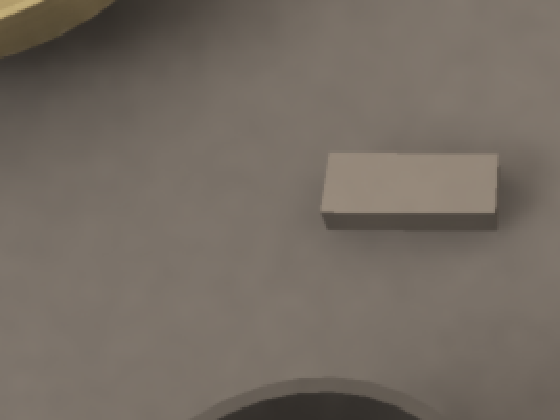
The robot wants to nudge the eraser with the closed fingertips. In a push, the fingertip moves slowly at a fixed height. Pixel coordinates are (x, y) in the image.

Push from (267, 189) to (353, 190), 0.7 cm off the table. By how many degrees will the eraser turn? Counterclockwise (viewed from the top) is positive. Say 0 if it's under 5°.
0
